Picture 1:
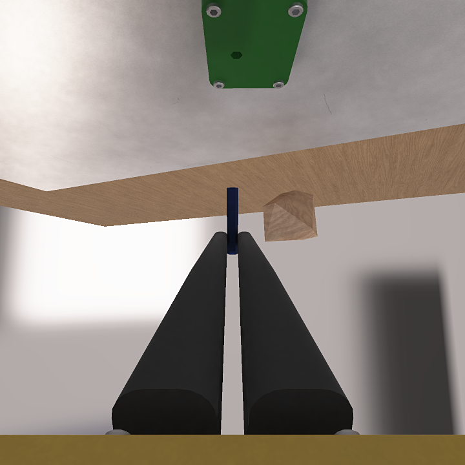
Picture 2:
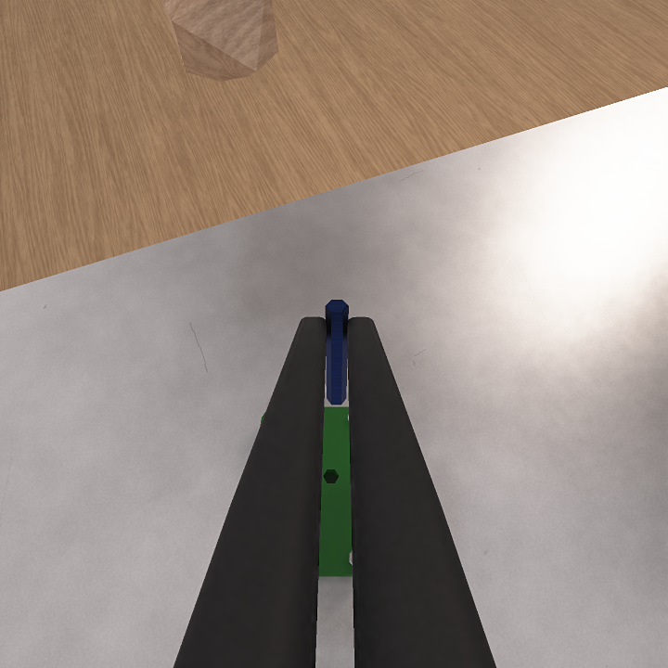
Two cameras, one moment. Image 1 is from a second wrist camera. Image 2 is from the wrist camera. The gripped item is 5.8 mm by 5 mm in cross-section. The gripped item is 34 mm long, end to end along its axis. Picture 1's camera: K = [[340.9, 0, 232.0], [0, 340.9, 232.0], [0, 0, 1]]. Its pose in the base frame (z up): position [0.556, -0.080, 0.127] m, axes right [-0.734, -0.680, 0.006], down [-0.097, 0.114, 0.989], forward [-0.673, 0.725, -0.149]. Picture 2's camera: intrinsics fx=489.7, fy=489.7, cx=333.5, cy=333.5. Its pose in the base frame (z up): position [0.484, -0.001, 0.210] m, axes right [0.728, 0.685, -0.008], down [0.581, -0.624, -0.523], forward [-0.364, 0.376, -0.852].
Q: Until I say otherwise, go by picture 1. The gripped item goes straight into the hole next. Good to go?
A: Not yet. Swing the gripped item's back end 18 degrees closer to the camera, pivoting on its tip. Shift the gripped item 2.5 mm right and 2.8 mm closer to the camera. Then push it straight in.
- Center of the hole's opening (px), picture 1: [236, 55]
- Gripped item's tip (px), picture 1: [232, 187]
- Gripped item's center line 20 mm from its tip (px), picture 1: [232, 227]
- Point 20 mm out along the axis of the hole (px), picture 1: [236, 90]
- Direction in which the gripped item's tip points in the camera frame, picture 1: [0.00, -0.99, -0.16]
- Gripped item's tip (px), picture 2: [336, 399]
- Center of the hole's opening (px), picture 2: [331, 476]
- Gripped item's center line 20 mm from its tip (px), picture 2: [336, 347]
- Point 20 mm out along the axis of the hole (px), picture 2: [330, 461]
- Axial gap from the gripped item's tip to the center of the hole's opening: 70.8 mm
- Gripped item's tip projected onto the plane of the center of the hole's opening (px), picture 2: [337, 469]
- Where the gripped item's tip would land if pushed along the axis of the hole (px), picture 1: [231, 58]
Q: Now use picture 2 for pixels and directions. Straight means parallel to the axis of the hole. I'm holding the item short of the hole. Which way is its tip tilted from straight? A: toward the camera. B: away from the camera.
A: A
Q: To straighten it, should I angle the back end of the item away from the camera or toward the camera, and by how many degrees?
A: Toward the camera, 18 degrees
